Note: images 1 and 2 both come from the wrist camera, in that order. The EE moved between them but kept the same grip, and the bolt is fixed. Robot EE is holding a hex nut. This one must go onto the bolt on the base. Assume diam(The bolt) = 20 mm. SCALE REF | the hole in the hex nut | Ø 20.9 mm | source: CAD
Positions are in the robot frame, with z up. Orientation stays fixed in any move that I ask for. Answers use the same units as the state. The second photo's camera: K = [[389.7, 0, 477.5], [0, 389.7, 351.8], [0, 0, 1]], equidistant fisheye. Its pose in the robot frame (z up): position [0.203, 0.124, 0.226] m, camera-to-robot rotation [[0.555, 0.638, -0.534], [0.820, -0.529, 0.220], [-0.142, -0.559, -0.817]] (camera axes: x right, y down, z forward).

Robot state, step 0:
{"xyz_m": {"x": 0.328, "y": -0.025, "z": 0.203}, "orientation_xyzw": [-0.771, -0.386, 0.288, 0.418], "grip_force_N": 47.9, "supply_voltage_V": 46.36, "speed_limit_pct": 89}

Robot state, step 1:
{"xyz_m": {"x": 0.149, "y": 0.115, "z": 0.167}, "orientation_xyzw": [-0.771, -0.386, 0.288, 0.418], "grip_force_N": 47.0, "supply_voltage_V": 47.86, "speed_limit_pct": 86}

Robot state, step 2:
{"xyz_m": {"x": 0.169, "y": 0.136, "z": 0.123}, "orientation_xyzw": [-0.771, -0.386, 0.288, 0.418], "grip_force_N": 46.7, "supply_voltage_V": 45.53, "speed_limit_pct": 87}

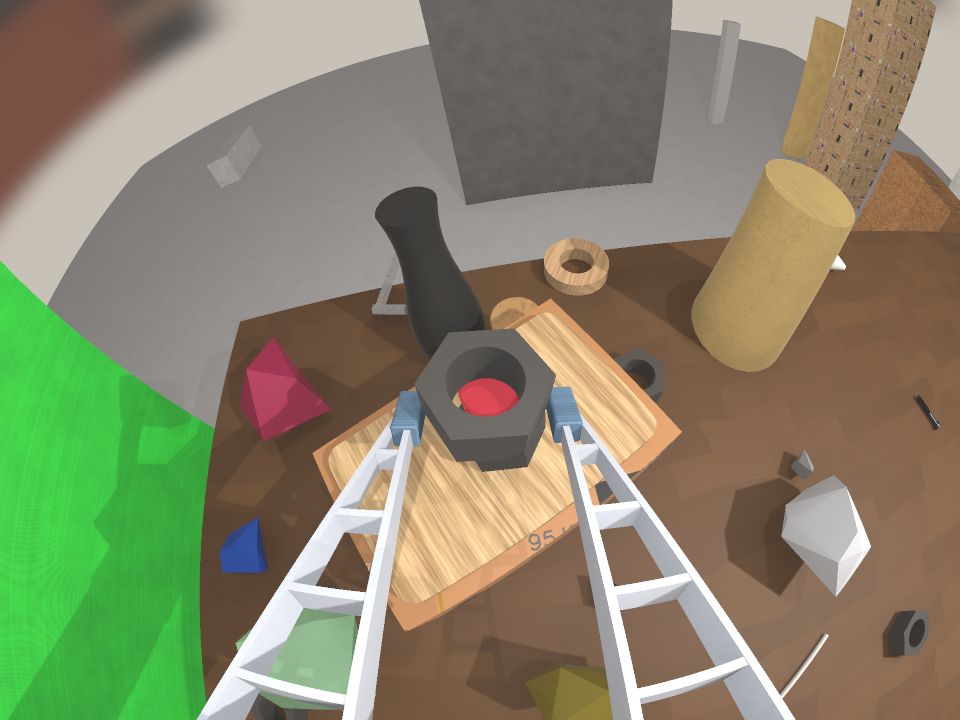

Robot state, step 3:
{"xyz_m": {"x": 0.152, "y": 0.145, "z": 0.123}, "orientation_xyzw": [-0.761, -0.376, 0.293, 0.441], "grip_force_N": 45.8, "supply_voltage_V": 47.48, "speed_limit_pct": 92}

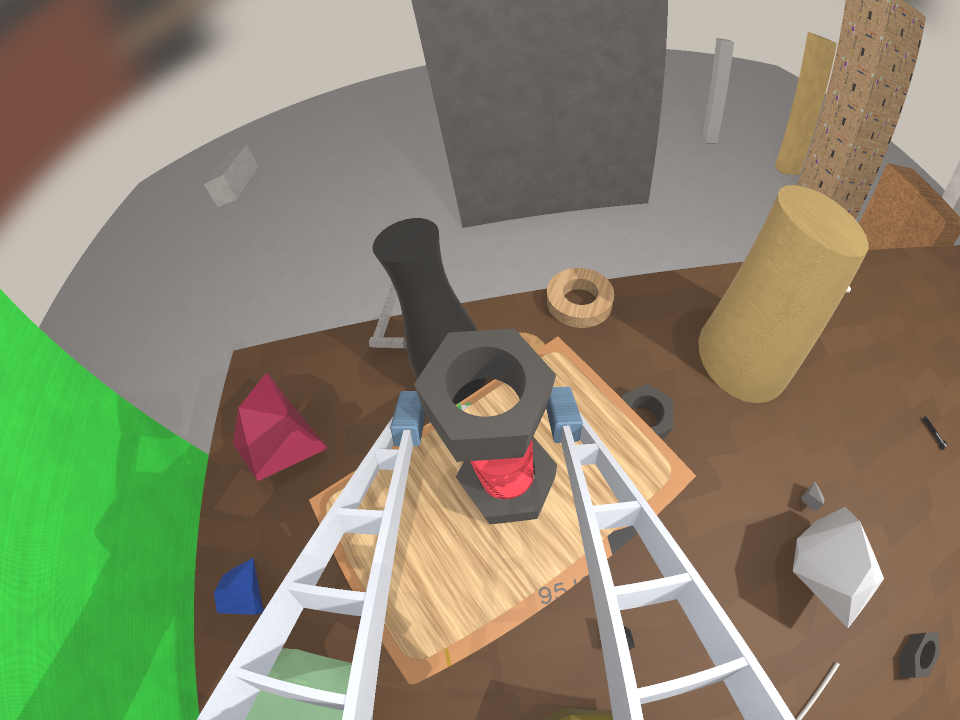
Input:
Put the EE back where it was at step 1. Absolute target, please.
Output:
{"x": 0.149, "y": 0.115, "z": 0.167}

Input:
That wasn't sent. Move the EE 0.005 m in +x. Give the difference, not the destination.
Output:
{"x": 0.005, "y": 0.000, "z": 0.000}
